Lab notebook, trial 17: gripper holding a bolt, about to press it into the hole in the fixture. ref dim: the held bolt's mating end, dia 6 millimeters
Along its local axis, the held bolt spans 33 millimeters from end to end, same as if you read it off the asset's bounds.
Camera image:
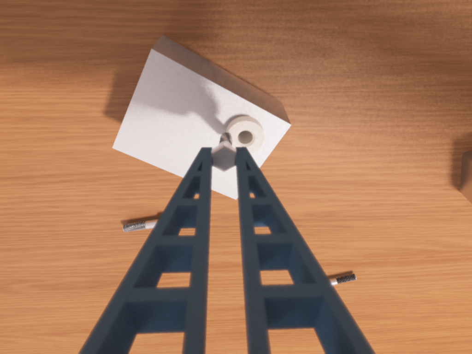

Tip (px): (226, 138)
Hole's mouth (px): (245, 138)
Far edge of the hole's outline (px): (245, 145)
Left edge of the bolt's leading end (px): (220, 138)
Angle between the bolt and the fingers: 15 deg
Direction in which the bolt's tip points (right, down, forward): [0.00, -0.36, 0.93]
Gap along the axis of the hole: 0.8 mm
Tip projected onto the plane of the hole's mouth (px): (226, 137)
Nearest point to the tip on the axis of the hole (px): (245, 139)

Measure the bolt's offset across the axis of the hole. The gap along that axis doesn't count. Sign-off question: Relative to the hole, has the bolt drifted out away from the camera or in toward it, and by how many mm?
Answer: In toward the camera, 1.4 mm

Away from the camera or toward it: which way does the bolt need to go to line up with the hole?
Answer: away

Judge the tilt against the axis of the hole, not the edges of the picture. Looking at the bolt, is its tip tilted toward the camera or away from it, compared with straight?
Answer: away

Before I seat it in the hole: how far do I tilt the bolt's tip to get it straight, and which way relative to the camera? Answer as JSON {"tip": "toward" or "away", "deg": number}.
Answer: {"tip": "toward", "deg": 15}
